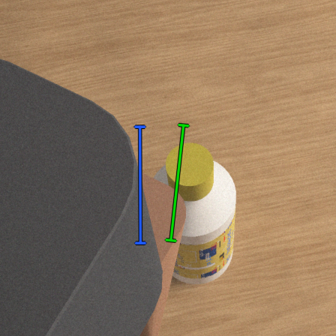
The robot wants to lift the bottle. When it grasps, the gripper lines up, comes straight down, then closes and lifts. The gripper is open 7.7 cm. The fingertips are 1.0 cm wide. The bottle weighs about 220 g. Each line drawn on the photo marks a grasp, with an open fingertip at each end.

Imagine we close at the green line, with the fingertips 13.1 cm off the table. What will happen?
It's held firmly, and lifts cleanly.
